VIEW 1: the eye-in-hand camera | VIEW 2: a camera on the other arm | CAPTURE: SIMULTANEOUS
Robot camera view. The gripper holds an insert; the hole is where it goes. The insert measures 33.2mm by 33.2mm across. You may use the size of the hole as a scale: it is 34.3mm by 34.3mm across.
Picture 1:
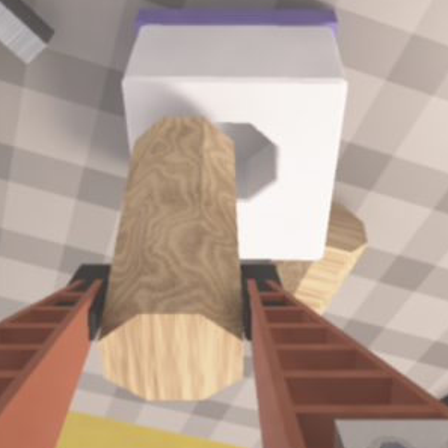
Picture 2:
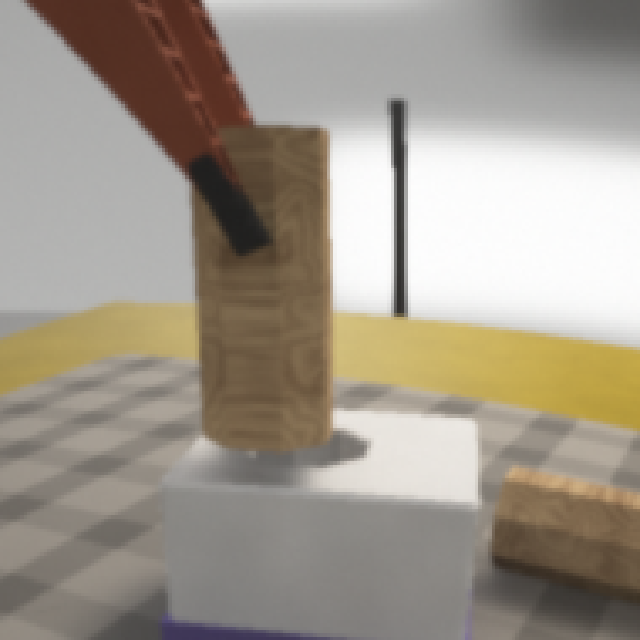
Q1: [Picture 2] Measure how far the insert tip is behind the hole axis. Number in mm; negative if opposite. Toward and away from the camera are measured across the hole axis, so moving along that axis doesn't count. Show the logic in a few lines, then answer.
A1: Picture 2: tip at (269, 433), hole at (307, 444)
Picture 1: tip at (184, 158), hole at (228, 164)
Let g be the gap along the axis, d the offset away from picture 2's camera, and s the offset to the right in picture 2
s ≈ -10.6 mm
In picture 2 it looks 2.9 mm out along the axis: 0.95 g + 0.32 d + 0.01 s = 2.9
In picture 1 it looks -15.2 mm across the axis (right is positive): 0.98 d + 0.22 s = -15.2
Solving: g = 7.6 mm, d = -13.1 mm
=> -13.1

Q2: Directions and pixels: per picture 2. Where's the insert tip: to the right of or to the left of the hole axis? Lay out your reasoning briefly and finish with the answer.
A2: Tip at (269, 433), hole at (307, 444)
Gap along the axis ≈ 7.7 mm
Pushed straight in, it lands at (270, 460)
Its miss has a component of 37.7 px to the left
Scale that way ≈ 3.56 px/mm
Offset = 37.7 / 3.56 = 10.6 mm
=> Left

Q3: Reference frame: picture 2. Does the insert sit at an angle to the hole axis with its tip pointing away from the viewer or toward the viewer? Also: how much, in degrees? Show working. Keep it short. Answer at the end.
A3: If it were straight, the insert would be seen about 72° from end-on
It's seen about 75° from end-on
Its tail end leans 75 - 72 = 3° away from the viewer, so its tip points toward the viewer
=> Toward, 3°
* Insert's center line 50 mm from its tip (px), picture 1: (177, 264)
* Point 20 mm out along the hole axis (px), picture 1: (227, 199)
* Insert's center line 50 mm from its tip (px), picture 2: (264, 249)
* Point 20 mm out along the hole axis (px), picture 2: (306, 377)
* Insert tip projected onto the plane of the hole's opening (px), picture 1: (186, 145)
